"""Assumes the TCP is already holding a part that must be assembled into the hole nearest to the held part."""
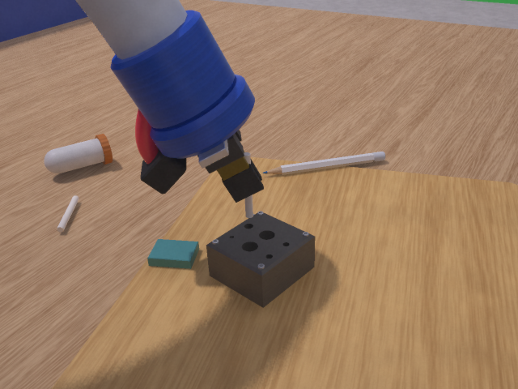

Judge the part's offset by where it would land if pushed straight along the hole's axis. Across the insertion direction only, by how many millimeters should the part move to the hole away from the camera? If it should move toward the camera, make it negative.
-6.9 mm
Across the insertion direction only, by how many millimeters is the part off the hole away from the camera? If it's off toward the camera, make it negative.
+6.9 mm
